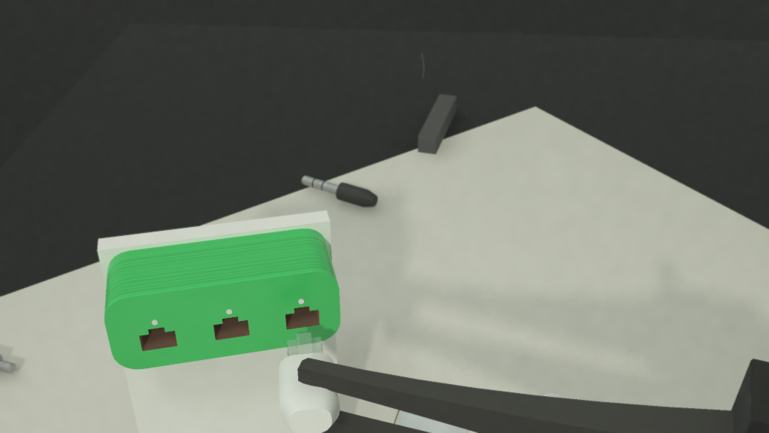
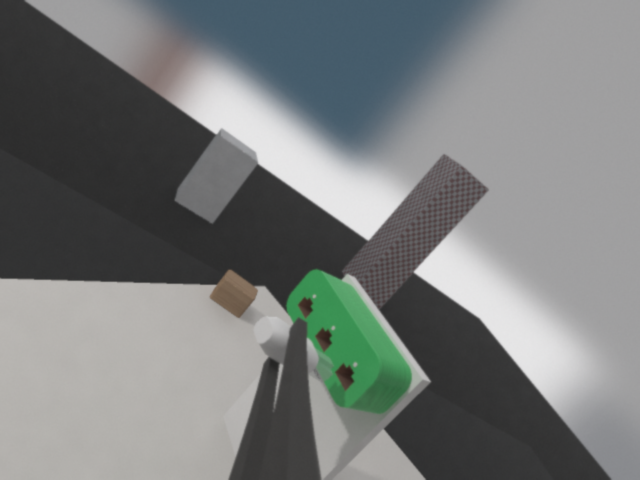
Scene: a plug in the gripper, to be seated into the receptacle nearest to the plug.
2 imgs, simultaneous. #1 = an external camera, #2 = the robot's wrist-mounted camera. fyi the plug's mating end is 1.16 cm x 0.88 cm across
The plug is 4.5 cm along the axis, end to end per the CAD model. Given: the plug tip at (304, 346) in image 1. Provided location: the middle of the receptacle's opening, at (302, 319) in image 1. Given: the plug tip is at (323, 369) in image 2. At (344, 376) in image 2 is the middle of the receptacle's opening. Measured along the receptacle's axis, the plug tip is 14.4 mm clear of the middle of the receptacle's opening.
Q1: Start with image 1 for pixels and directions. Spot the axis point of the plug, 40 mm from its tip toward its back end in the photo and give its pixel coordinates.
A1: (310, 412)

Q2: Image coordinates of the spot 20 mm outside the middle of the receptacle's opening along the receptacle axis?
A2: (310, 356)

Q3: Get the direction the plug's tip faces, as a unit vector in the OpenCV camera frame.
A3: [-0.13, -0.36, 0.92]

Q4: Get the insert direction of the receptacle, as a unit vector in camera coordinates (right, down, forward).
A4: [-0.22, -0.53, 0.82]

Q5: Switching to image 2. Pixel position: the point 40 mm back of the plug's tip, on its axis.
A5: (270, 334)

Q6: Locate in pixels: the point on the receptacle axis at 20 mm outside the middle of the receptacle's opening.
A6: (316, 369)

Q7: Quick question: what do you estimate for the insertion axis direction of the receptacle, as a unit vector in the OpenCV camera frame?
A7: [0.67, 0.35, 0.65]

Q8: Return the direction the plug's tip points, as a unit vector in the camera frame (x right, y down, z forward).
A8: [0.57, 0.54, 0.62]

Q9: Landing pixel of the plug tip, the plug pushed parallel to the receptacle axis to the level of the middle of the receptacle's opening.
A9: (343, 374)

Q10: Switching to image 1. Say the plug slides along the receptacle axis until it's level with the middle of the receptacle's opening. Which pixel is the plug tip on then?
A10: (299, 320)

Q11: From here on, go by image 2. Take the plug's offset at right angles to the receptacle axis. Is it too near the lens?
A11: No

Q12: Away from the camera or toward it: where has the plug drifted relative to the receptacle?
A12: Away from it

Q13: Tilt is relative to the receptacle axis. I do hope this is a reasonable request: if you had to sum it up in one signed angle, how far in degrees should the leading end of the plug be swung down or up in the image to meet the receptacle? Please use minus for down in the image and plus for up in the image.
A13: +12.1°

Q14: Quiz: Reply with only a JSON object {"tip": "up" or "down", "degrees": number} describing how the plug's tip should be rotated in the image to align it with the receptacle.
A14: {"tip": "up", "degrees": 12.1}

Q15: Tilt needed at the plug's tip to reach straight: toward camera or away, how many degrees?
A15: Toward, 3.3°

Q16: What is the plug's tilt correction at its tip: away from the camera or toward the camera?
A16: The tip needs 3.3° toward the camera.

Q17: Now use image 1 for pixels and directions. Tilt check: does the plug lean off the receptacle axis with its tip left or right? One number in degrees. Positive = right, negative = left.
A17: 3.7

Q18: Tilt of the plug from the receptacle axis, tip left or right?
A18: right
